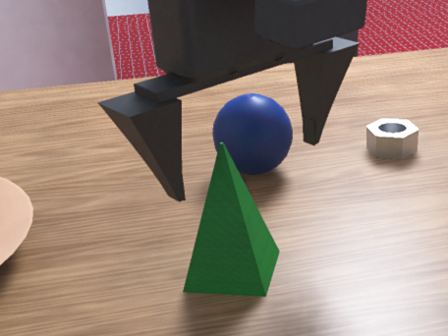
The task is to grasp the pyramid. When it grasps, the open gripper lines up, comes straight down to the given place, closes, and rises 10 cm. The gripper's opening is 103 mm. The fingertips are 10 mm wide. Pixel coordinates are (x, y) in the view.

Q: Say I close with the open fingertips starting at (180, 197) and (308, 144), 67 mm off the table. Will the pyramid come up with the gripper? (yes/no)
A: yes
